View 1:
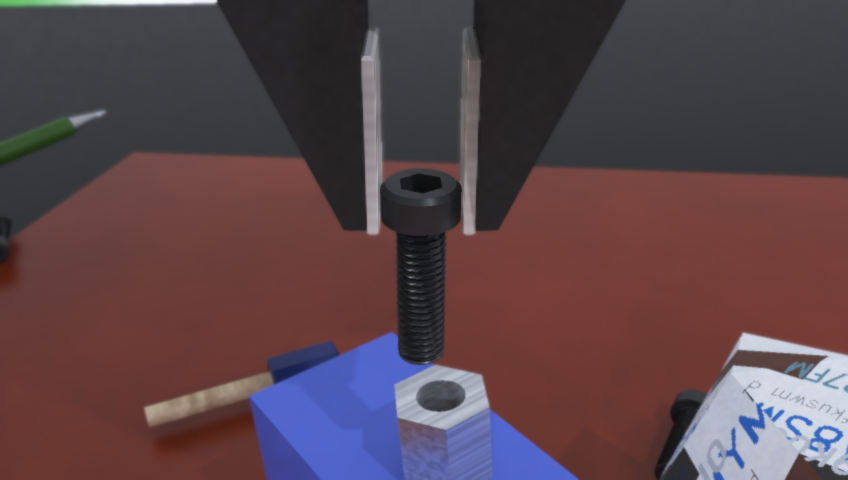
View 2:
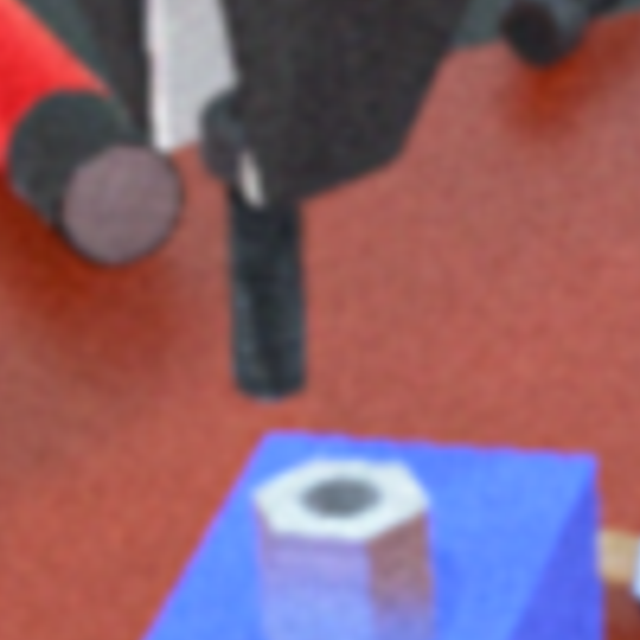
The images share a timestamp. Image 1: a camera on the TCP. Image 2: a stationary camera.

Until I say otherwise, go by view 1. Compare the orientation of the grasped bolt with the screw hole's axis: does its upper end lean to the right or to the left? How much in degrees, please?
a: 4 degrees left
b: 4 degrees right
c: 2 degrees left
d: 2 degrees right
b

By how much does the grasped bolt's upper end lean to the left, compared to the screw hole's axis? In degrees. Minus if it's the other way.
-4

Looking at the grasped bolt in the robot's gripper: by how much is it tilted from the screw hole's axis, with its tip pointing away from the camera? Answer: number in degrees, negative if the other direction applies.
1

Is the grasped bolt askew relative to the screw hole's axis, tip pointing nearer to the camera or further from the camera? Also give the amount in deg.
1 degree further

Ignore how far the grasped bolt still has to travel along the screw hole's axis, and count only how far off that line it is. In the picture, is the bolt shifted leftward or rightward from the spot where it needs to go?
It's shifted leftward.

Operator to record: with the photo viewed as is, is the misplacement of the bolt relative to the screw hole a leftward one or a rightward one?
Leftward

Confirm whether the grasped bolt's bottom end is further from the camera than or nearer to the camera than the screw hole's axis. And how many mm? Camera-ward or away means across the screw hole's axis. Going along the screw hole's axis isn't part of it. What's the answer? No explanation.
5 mm nearer

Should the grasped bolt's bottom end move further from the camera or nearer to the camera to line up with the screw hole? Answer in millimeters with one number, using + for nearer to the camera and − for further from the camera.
-5

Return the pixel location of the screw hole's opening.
(440,395)

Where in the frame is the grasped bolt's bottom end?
(420,352)

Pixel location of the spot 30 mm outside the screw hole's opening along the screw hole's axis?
(424,198)

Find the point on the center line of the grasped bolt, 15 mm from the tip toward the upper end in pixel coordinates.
(420,249)

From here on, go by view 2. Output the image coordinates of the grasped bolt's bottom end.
(270,384)

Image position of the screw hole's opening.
(340,497)

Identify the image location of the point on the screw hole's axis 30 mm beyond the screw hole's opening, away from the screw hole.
(317,142)

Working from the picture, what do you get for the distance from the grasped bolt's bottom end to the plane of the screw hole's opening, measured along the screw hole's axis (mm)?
11

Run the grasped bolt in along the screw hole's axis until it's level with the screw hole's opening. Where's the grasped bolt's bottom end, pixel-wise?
(279,509)

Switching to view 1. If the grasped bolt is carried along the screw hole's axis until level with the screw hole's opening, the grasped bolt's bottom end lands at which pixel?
(427,418)
